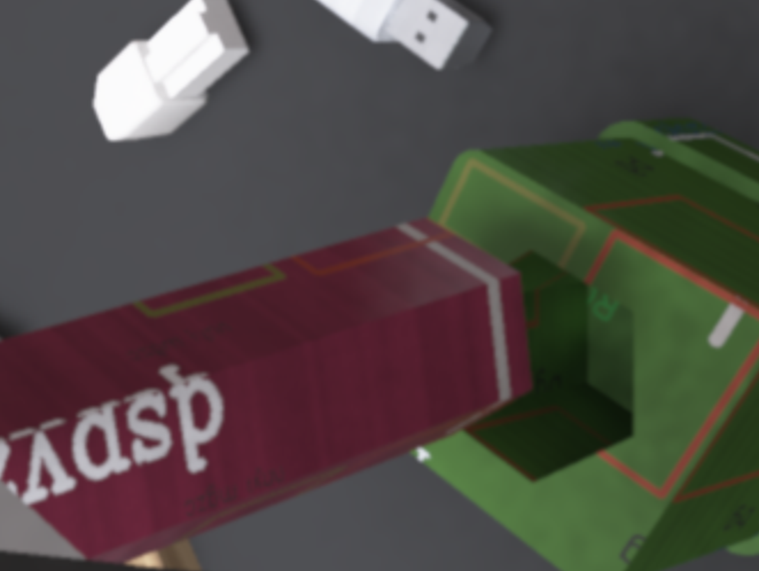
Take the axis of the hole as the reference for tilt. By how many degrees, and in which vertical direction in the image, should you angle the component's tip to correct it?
6° down
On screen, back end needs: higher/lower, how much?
Higher, 6°
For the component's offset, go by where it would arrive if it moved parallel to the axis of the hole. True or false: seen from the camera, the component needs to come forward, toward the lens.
False
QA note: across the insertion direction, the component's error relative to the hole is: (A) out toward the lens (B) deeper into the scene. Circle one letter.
A
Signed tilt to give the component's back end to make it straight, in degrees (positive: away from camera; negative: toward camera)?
-5°
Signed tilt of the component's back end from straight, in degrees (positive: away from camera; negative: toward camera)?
+5°
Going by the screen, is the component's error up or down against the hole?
The error is up on the screen.
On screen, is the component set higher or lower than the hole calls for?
higher
